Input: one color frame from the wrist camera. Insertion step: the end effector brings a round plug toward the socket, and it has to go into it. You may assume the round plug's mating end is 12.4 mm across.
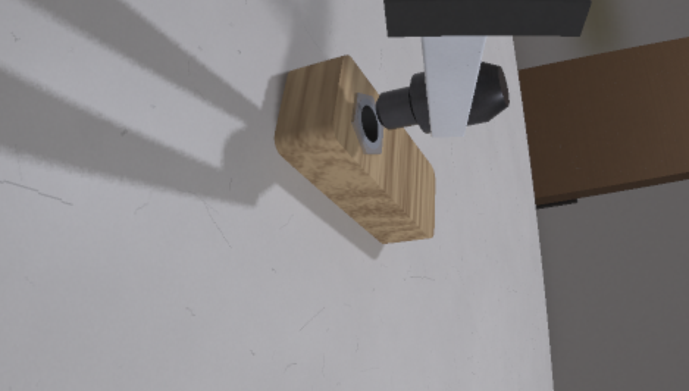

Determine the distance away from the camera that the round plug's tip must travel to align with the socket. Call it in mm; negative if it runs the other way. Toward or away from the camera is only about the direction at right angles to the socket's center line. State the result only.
4.1
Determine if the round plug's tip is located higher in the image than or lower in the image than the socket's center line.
Higher
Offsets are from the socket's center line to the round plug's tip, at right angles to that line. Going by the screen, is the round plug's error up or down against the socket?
The error is up on the screen.
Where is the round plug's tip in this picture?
(381, 112)
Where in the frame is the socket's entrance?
(370, 123)
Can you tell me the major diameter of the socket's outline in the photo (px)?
38
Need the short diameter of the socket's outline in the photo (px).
16
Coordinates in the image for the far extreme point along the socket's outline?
(377, 122)
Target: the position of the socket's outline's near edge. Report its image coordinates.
(362, 125)
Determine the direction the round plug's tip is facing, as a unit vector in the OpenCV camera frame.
[-0.94, 0.17, 0.30]
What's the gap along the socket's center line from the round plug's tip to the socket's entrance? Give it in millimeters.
6.6 mm
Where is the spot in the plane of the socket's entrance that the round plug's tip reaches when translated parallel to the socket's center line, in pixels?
(363, 116)
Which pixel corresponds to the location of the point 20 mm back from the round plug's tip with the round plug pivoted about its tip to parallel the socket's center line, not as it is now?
(440, 99)
